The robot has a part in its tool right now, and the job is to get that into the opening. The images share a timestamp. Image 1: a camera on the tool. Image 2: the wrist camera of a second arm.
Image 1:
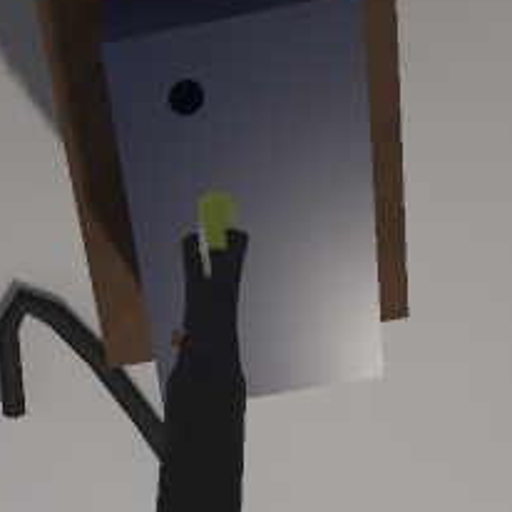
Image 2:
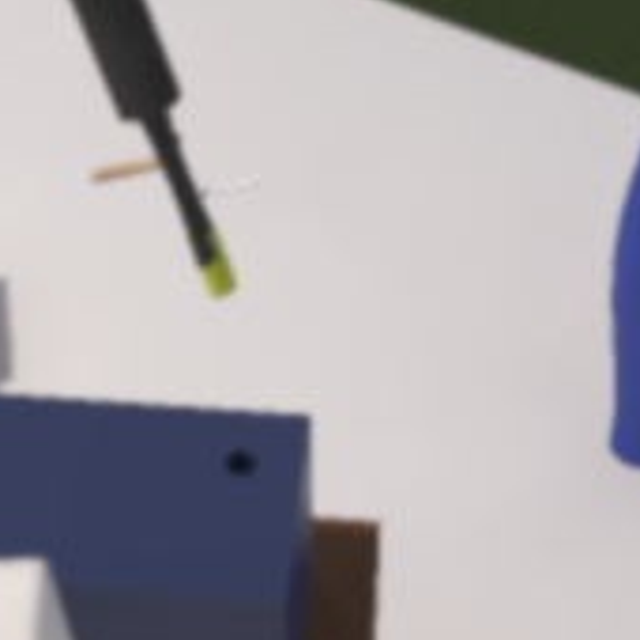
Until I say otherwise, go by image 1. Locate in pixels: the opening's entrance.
[186, 97]

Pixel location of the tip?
[217, 204]

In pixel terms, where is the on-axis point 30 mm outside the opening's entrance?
[202, 187]

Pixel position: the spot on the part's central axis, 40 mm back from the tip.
[198, 506]

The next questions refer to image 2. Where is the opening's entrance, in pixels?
[242, 462]

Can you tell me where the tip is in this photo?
[223, 289]

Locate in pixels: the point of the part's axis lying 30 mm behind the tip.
[135, 68]

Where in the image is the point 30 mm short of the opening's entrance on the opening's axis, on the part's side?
[233, 300]

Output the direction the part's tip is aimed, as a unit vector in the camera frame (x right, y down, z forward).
[0.32, 0.74, 0.59]

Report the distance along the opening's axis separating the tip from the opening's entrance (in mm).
33 mm

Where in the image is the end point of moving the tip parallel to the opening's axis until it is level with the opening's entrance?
[234, 468]

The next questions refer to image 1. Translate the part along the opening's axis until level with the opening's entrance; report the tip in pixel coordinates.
[197, 103]

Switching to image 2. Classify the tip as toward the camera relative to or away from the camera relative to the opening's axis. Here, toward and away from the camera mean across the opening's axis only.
toward

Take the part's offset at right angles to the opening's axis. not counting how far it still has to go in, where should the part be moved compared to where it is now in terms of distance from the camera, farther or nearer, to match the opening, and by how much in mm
farther, 1 mm

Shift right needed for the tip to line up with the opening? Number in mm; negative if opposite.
1

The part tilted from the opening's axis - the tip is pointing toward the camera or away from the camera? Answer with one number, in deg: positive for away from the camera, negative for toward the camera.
-12

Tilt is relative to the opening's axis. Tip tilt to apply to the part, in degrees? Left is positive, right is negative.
+16°
